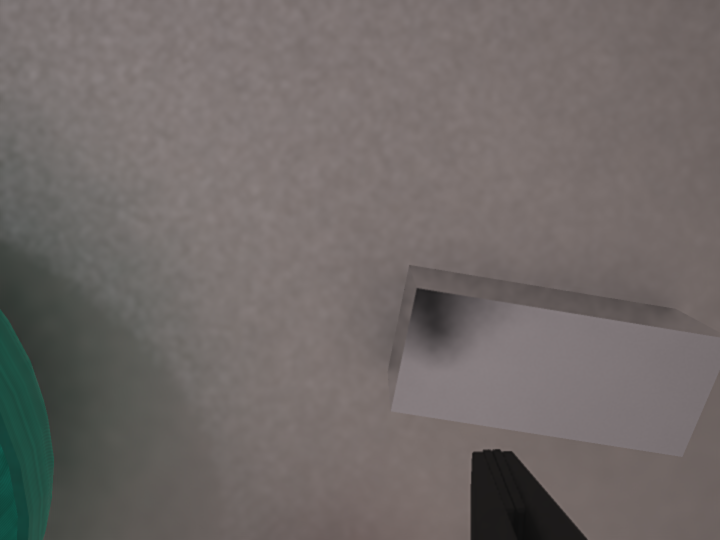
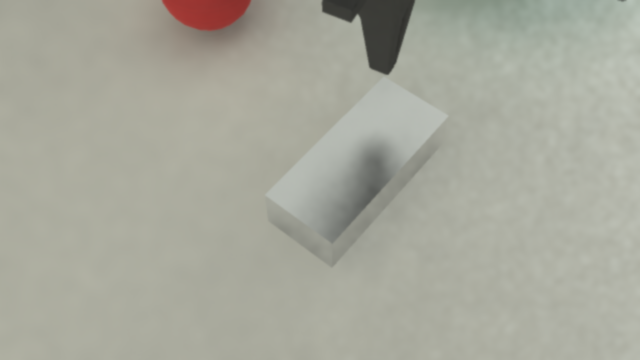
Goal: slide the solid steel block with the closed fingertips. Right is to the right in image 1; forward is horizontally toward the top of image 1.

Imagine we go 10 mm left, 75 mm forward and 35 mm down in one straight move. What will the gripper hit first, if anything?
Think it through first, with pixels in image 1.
Path of the gripper's tip: [490, 466] to [437, 128]
Height above the table: 58 mm to 23 mm
Nothing is in the way.
Answer: Nothing
